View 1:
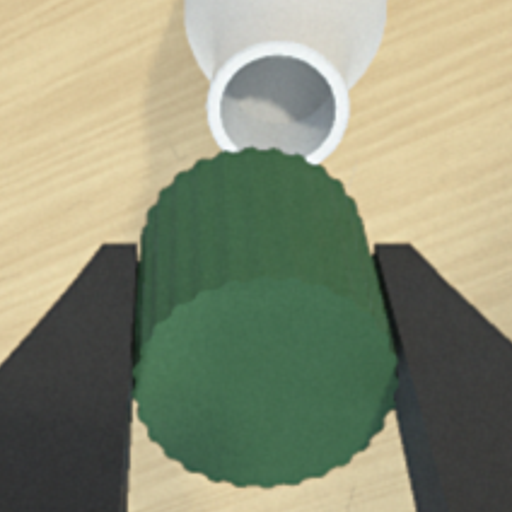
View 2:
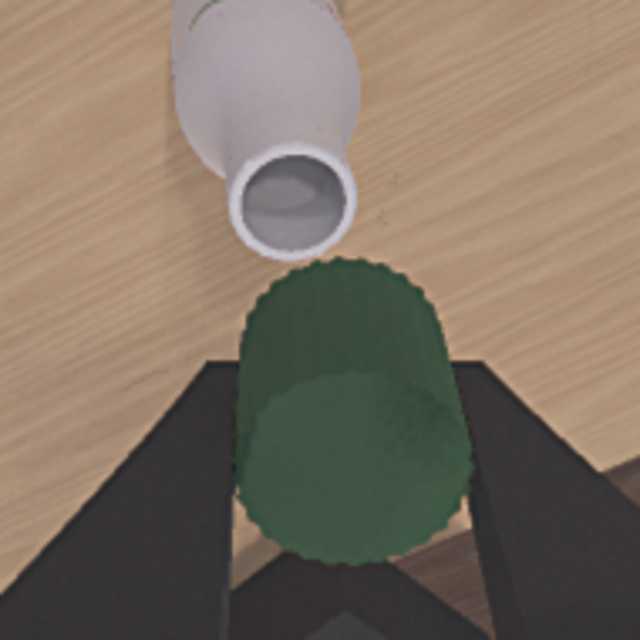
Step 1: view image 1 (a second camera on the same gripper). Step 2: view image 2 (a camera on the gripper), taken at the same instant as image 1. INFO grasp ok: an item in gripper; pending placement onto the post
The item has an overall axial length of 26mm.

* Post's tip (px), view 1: (277, 110)
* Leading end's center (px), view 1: (252, 248)
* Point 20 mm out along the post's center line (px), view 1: (273, 169)
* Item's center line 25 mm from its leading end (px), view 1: (264, 383)
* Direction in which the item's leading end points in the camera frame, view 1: [0.00, -0.55, 0.84]
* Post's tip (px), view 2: (293, 204)
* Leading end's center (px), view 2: (341, 349)
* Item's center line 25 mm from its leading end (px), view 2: (352, 469)
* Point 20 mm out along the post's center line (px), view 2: (308, 268)
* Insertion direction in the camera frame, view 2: [-0.09, -0.59, 0.80]
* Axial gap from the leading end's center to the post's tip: 41.0 mm
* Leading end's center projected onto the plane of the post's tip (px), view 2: (304, 202)
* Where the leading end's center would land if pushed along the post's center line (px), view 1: (265, 112)

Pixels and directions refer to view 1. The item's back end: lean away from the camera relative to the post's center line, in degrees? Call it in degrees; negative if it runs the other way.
3

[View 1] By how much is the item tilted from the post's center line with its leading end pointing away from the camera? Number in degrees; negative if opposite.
-3

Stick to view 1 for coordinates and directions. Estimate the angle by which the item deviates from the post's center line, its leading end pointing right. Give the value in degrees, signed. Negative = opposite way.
-5

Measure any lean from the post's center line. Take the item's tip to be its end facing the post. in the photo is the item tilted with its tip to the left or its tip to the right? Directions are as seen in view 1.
left

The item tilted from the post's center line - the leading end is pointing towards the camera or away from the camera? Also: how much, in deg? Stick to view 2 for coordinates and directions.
Away, 4 deg
